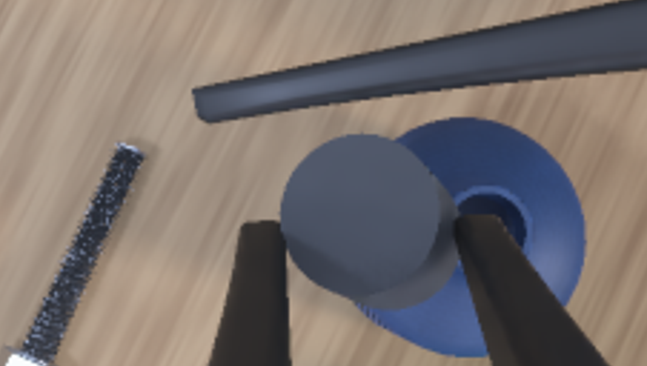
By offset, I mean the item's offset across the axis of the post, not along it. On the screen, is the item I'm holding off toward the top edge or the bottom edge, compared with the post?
bottom
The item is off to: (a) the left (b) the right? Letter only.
a
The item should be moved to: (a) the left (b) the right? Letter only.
b
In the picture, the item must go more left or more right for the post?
More right
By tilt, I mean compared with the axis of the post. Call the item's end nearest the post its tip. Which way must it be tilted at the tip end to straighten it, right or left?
left
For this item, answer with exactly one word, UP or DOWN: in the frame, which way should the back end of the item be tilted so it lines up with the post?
DOWN
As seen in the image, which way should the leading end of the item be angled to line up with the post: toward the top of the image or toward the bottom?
top
